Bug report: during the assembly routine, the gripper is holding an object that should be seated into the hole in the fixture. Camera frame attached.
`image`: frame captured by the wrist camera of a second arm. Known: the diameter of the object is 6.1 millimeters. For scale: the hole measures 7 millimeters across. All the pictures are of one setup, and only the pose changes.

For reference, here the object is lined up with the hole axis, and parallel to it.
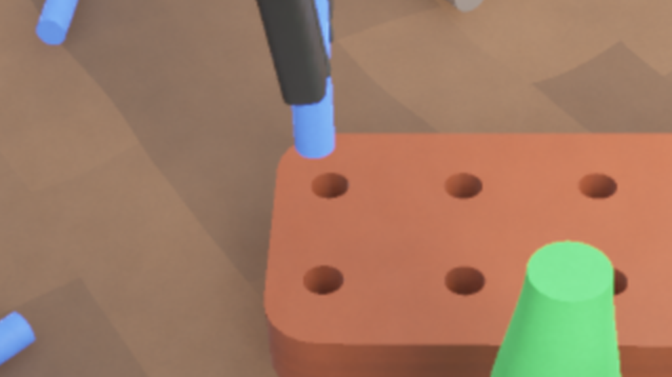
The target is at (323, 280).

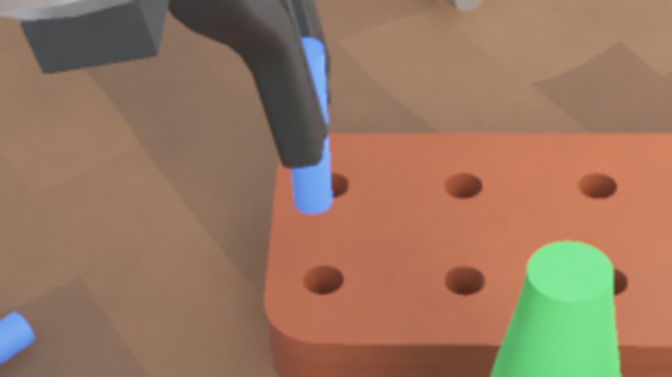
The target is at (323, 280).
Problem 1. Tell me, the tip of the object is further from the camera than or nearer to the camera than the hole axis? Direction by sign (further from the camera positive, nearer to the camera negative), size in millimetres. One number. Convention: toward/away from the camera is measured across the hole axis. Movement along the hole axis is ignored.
-2

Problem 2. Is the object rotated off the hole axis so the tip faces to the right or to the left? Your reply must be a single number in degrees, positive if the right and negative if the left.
0.0

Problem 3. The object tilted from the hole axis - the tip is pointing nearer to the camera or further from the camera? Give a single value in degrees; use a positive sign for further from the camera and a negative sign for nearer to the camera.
0.0

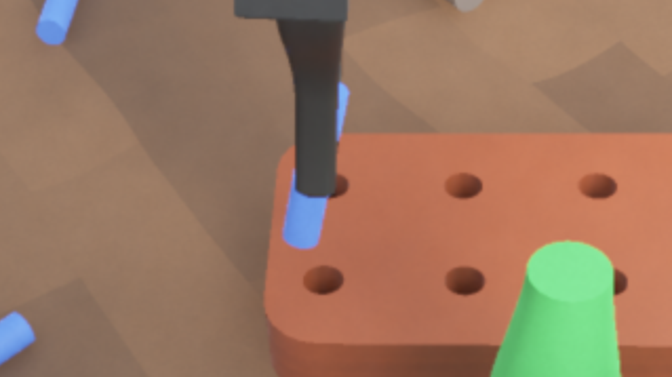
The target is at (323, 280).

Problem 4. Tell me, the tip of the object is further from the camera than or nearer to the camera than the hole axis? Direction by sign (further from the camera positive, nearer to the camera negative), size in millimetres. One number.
3

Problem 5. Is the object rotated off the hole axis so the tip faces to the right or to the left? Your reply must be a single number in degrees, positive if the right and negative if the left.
-12.4

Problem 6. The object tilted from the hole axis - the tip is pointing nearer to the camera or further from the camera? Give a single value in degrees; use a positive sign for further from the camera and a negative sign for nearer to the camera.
-5.0

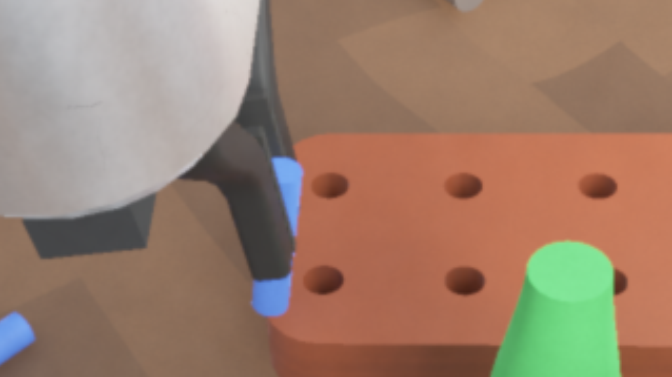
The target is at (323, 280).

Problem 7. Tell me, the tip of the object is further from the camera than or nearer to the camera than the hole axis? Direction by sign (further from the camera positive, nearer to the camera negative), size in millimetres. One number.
-5

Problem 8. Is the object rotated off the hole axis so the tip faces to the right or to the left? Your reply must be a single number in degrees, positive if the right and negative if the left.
-8.2

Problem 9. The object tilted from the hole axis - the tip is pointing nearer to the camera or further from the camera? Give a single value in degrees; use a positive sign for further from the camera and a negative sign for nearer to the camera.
-0.6
